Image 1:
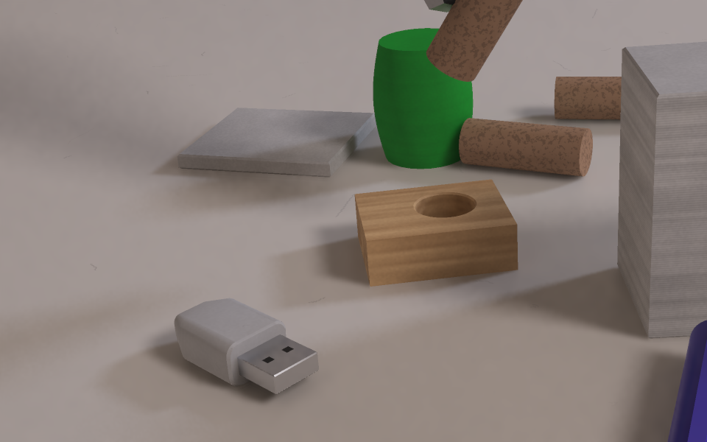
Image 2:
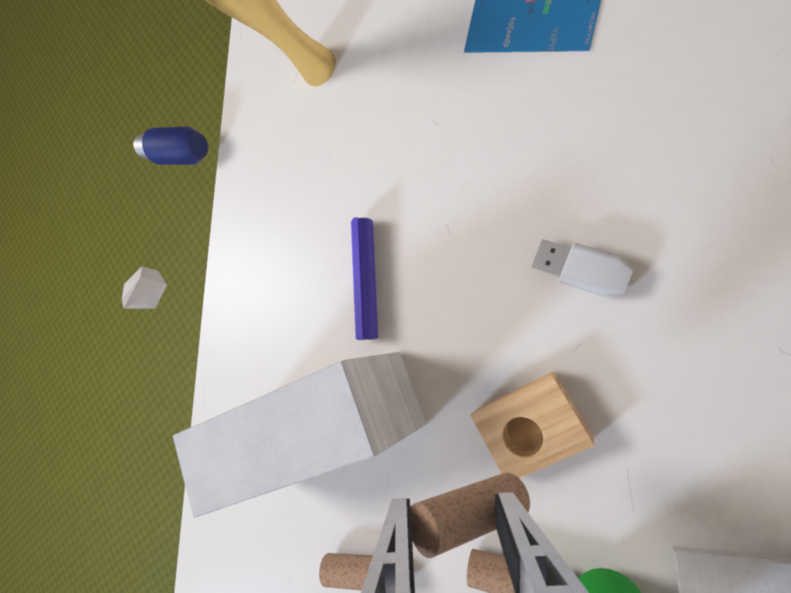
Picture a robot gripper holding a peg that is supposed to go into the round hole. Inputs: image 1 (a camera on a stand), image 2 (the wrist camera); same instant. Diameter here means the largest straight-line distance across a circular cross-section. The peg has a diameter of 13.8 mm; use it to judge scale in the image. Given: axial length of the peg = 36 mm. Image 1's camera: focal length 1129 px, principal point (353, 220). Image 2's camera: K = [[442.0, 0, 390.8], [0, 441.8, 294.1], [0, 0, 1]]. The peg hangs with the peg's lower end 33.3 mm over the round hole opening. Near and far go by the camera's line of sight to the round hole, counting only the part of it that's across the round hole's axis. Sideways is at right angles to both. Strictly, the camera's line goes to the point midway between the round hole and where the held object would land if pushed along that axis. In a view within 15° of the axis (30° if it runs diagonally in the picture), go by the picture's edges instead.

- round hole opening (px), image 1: (444, 204)
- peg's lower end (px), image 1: (450, 64)
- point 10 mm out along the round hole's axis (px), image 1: (443, 167)
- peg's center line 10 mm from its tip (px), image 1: (470, 31)
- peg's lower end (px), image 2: (512, 495)
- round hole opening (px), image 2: (522, 436)
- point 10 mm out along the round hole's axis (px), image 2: (519, 443)
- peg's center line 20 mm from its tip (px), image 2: (466, 513)
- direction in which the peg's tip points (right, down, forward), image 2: [0.82, 0.00, 0.57]
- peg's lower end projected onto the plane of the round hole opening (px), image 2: (525, 464)
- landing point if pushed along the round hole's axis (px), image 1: (456, 188)
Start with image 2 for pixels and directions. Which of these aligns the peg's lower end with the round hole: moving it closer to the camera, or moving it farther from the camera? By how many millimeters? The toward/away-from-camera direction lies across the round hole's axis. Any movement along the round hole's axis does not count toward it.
9.2 mm closer
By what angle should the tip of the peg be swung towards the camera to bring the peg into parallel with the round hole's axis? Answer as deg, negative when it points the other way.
-17
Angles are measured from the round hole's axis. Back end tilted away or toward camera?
away
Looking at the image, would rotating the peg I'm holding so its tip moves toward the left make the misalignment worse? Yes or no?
No
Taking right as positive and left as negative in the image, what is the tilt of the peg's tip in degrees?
27°
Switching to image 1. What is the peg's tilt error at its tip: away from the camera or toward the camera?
The tip is off by 10° away from the camera.
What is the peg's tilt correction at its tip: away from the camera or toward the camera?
The tip needs 10° toward the camera.
